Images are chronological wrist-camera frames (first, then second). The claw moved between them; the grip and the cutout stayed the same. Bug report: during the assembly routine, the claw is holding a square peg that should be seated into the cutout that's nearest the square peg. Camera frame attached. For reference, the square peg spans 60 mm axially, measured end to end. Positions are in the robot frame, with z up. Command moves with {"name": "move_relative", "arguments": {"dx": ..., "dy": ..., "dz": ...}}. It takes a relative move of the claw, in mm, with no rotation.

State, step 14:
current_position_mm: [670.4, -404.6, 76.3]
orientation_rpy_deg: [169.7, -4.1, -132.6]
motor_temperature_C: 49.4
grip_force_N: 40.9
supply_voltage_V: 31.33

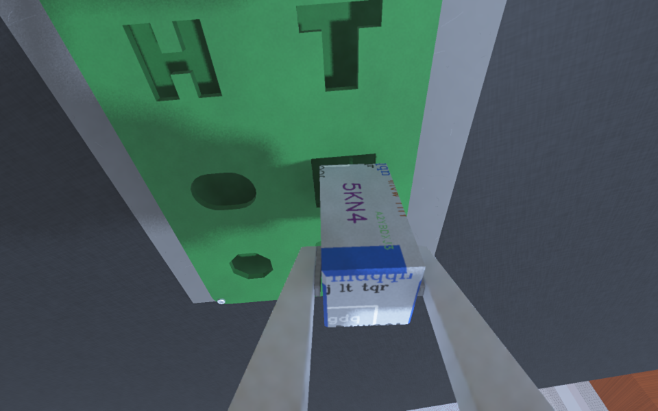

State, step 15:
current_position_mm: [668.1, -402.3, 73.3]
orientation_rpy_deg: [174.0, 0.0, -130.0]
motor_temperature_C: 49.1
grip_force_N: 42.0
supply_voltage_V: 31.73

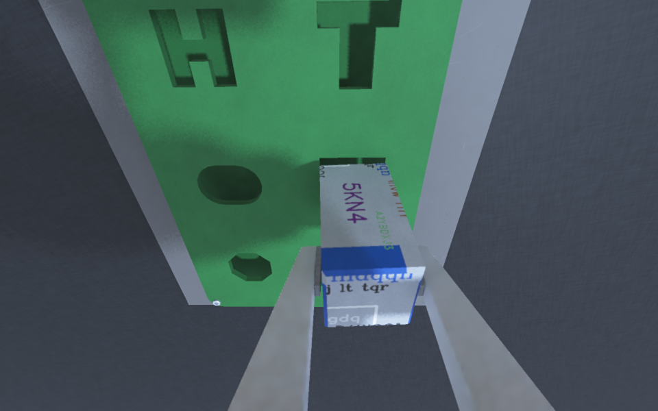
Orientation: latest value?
[174.0, 0.0, -130.0]
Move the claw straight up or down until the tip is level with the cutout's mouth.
{"name": "move_relative", "arguments": {"dx": 0.0, "dy": 0.0, "dz": -3.8}}
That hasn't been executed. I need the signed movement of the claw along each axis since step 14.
[-2.3, 2.3, -3.0]
